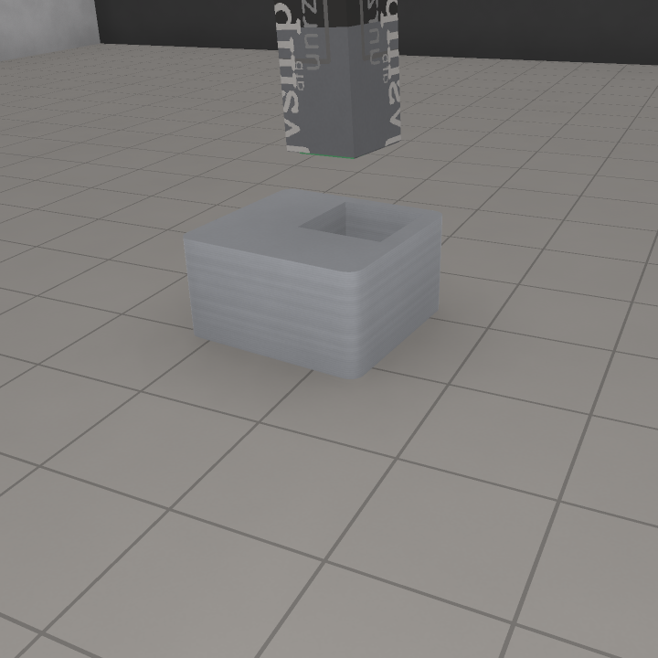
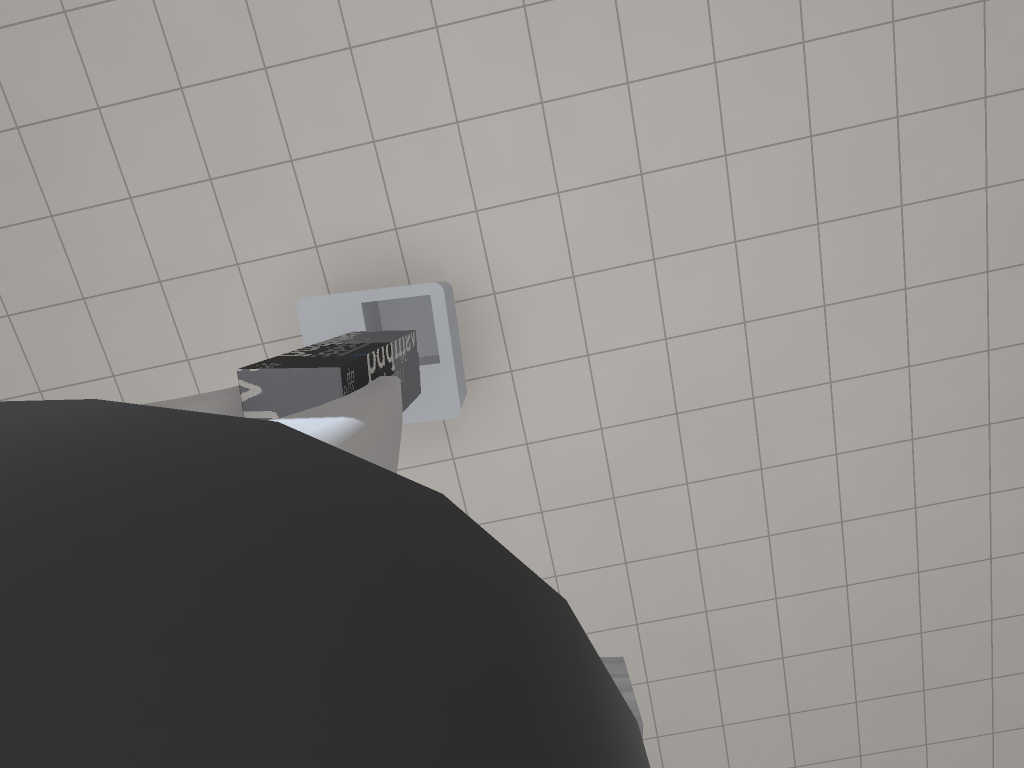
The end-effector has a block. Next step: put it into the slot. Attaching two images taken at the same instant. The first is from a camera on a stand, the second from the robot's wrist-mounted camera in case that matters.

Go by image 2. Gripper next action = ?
Tilt the block's tail end 3° to the right, pivoting on its tip. Roll it 5° anticlockwise, as seen from its tail end. Move the block 0.0084 m toward the top of the picture. Then push it straight in.
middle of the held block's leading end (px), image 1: x=344, y=147
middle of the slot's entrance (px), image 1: x=361, y=220
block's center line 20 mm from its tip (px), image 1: x=340, y=79
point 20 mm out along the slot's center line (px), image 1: x=361, y=159
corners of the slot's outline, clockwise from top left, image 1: x=297, y=226, x=345, y=201, x=423, y=214, x=380, y=242
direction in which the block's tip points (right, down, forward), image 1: [0.07, 0.91, 0.42]
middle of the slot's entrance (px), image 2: x=401, y=333
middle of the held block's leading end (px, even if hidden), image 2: x=387, y=362
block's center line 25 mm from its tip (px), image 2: x=367, y=375
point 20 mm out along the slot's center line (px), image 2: x=390, y=339
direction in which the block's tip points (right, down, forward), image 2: [0.05, -0.22, 0.98]
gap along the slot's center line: 0.0257 m
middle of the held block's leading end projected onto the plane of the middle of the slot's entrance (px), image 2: x=401, y=352
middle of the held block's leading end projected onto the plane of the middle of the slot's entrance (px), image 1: x=345, y=227
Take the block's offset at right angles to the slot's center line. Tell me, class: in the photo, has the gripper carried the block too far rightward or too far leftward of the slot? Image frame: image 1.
It has carried it too far leftward.
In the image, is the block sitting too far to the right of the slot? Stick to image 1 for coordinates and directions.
No
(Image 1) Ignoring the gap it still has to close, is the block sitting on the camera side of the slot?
Yes
